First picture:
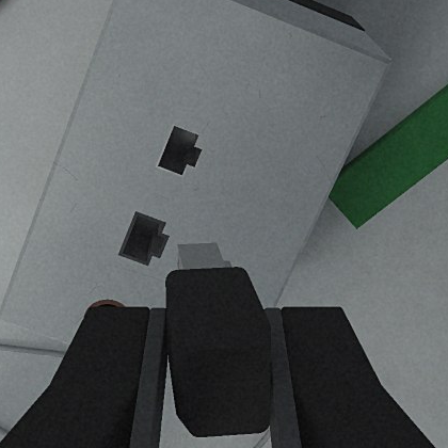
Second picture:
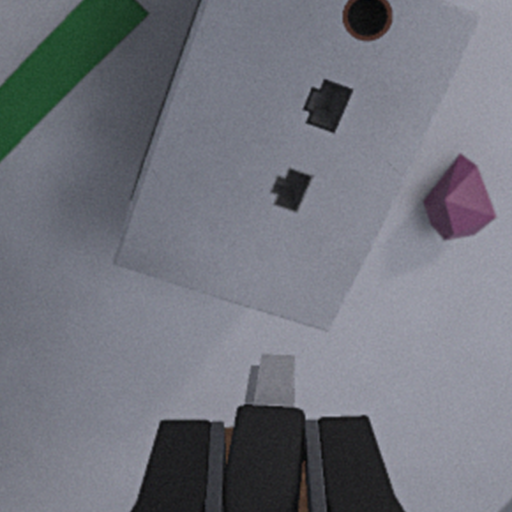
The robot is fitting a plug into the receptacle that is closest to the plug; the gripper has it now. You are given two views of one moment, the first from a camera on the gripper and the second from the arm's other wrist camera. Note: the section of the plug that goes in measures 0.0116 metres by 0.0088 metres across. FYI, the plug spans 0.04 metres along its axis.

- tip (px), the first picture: x=197, y=275
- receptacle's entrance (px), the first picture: x=178, y=150
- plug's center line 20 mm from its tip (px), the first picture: x=210, y=325
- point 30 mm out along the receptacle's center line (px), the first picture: x=172, y=191
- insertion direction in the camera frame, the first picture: [0.00, -0.30, 0.96]
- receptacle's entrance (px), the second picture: x=293, y=190
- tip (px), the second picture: x=278, y=375
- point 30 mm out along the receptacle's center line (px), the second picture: x=299, y=240
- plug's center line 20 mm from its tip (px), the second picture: x=268, y=450
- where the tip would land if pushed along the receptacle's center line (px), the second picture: x=269, y=201
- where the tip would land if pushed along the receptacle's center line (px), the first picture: x=203, y=138

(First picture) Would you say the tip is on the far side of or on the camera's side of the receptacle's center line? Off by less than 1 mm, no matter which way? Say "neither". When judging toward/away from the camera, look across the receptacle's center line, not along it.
camera's side

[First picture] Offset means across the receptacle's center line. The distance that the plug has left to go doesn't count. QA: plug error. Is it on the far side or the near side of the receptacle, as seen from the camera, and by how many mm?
Near side, 4.1 mm

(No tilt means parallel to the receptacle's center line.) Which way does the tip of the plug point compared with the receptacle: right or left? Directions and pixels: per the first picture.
Left

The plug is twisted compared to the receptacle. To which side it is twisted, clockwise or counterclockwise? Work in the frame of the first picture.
Counterclockwise

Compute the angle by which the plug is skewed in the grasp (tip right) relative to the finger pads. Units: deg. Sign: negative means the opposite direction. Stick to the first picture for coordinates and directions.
-7

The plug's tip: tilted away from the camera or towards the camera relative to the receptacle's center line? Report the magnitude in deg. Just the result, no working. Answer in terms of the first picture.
6 degrees away

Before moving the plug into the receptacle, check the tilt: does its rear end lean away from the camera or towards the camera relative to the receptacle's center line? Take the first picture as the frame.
towards

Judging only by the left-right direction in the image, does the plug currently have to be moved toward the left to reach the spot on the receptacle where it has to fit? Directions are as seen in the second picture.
No

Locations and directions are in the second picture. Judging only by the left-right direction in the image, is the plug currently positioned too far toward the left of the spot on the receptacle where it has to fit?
Yes

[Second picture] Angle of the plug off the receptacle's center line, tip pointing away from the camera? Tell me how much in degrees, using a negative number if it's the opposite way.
-5

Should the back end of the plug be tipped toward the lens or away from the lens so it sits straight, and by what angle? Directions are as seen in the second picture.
Toward the lens, 5°
